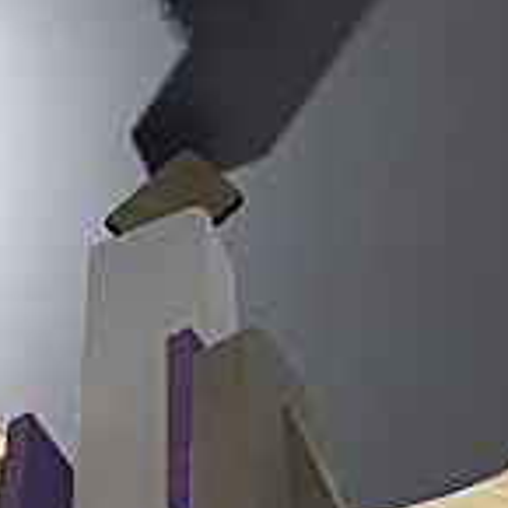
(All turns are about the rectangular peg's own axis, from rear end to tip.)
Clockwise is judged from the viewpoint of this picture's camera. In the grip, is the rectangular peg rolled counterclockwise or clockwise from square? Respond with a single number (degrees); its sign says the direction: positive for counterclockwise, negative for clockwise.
-7.6
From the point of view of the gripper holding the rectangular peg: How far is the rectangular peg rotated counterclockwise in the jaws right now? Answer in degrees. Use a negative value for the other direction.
-7.6
